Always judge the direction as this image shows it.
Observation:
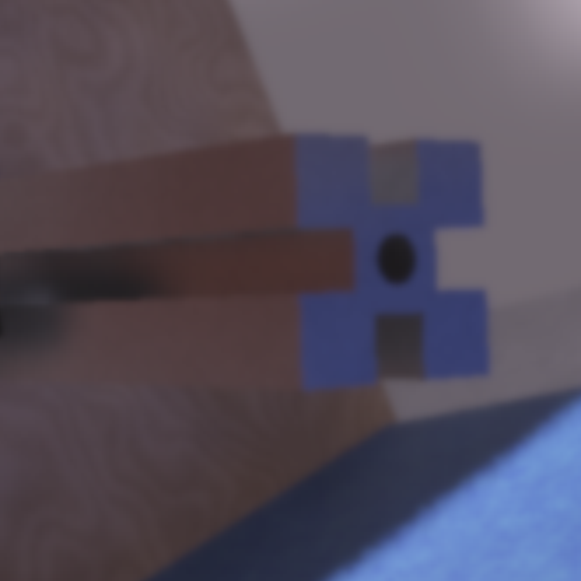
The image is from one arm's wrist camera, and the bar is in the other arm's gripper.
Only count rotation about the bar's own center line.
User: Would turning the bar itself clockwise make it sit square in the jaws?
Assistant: no
